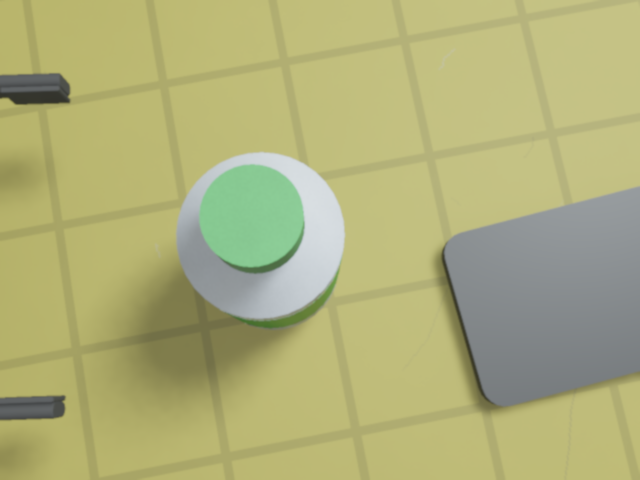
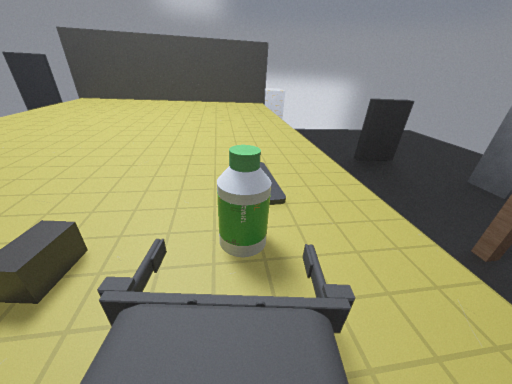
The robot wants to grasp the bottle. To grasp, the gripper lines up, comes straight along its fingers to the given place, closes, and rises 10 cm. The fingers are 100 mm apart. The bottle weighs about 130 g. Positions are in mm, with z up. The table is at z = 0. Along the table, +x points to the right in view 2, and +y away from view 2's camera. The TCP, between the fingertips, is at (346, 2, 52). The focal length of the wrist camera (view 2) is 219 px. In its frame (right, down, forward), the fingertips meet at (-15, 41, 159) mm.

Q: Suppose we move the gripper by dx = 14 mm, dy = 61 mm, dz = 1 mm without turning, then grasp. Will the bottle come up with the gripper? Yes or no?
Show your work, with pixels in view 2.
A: Open fingertips: (202, 200) and (306, 205)
Their height above the table: 53 mm
Way in: clear.
The fingers overlap it by 19 mm from their tips.
Width at the pads: 48 mm
Once gripped, the pads press on it about 15° from head-on.
Weight: about 130 g
Center of mass: (243, 206)
The pads can hold that.
Answer: Yes
